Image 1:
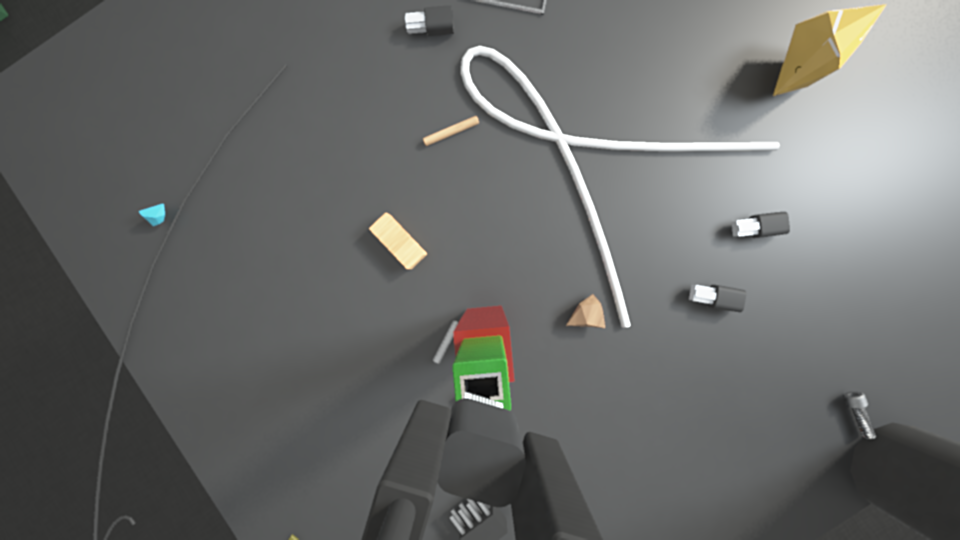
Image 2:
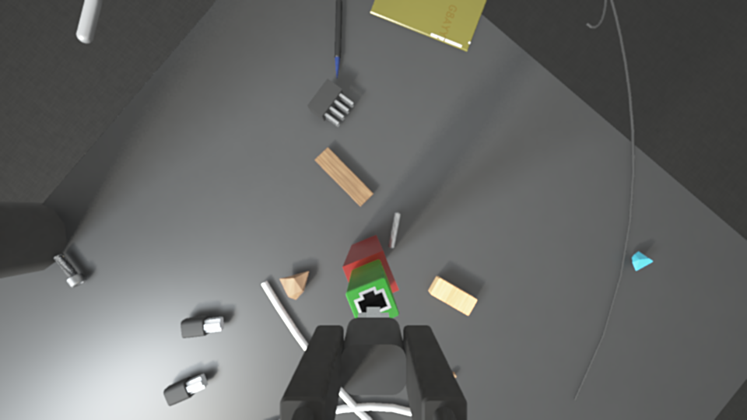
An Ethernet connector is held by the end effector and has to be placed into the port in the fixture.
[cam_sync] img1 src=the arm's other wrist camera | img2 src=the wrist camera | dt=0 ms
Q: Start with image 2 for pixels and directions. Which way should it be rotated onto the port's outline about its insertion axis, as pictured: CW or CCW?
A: CCW
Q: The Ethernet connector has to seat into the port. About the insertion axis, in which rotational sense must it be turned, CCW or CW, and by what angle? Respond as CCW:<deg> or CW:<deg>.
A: CCW:22
